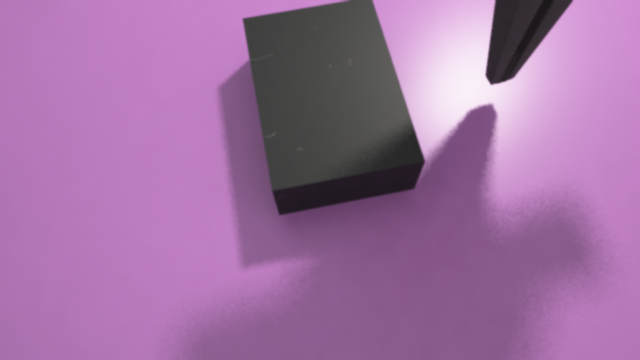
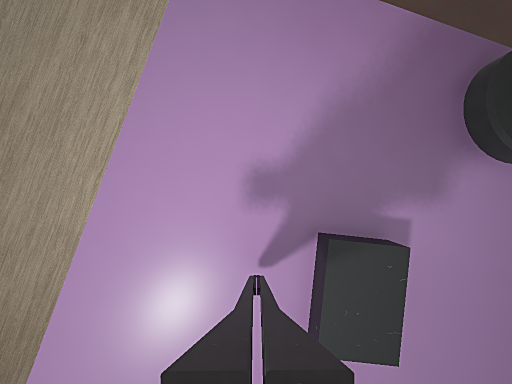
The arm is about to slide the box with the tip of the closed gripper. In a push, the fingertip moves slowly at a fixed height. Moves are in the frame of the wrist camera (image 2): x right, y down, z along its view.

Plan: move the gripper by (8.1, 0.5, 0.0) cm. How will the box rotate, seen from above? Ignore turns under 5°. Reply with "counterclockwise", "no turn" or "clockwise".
clockwise

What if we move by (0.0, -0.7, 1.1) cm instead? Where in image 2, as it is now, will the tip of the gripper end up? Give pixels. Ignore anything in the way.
(256, 263)

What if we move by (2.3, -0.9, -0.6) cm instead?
(288, 270)

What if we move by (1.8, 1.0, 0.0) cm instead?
(279, 292)
